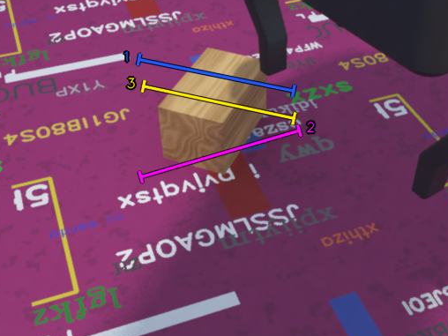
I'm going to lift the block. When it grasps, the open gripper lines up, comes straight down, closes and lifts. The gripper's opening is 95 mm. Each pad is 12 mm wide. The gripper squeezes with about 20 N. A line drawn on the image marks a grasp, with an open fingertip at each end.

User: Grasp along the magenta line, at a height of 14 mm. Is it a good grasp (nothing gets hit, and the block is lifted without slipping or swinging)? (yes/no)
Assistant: no
